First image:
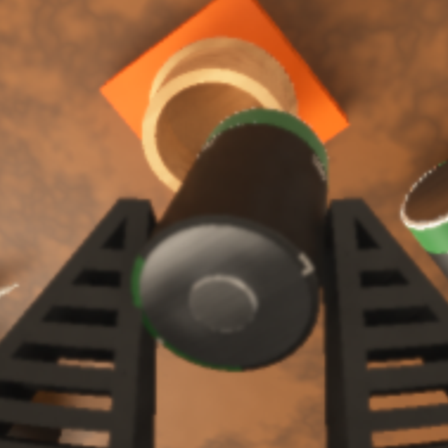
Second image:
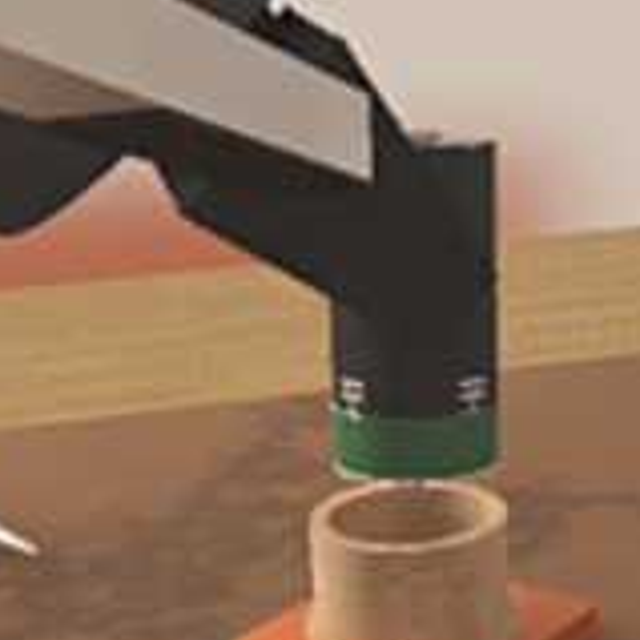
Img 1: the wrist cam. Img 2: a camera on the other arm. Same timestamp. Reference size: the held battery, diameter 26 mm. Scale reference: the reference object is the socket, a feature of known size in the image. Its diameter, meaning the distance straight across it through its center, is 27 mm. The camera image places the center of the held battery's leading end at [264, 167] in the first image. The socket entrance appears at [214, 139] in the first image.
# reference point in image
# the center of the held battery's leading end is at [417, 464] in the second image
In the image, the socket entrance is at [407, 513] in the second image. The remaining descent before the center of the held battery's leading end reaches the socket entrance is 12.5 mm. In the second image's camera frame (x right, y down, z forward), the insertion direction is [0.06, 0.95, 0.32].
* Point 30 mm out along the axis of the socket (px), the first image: [197, 202]
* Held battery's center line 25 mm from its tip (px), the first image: [248, 221]
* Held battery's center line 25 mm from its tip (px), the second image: [413, 306]
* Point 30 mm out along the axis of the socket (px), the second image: [397, 339]
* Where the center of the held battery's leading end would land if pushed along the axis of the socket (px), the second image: [421, 538]
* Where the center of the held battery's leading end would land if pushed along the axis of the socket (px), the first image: [266, 143]
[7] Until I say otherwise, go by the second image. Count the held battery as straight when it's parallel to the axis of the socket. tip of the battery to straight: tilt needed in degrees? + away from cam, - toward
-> +5°
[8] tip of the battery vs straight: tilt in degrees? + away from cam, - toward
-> -5°
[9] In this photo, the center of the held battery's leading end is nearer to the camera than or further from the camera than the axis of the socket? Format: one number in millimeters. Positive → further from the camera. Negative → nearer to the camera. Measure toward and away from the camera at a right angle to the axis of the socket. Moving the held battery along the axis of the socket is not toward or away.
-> -11.3
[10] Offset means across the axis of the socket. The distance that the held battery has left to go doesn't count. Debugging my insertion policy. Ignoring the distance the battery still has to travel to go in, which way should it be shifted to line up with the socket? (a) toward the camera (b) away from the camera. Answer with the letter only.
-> b
